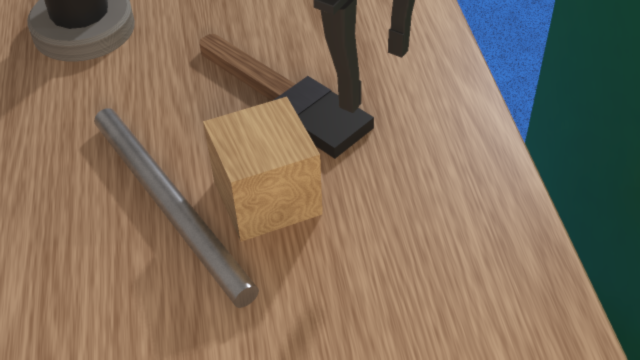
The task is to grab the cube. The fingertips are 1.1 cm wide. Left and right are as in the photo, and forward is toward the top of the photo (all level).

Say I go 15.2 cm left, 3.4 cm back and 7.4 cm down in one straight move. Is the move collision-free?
No.
